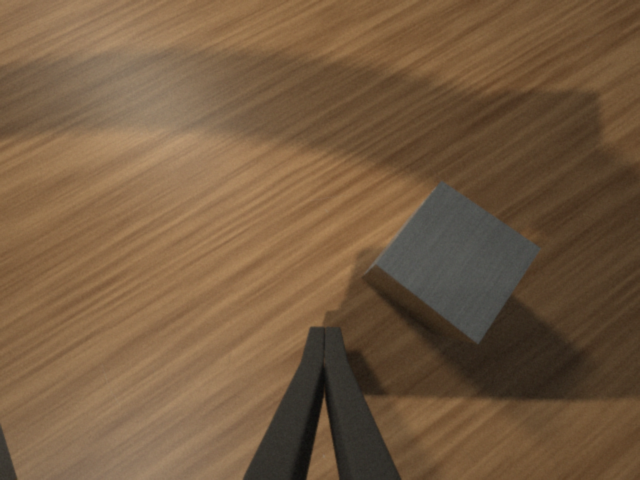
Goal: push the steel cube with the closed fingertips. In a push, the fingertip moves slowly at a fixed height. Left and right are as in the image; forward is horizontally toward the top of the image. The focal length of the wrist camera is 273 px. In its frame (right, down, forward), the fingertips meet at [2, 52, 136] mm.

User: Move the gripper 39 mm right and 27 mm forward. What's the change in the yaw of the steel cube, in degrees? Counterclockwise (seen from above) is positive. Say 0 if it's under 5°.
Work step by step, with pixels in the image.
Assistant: The push goes from [325, 344] to [399, 288].
In the image, it goes mostly right.
The center of mass is at [435, 265]. Projected to the push's height, it's at [423, 270].
The push's line passes through the center of mass.
Pushing right, through the center of mass, slides it with almost no turn.
Answer: 0
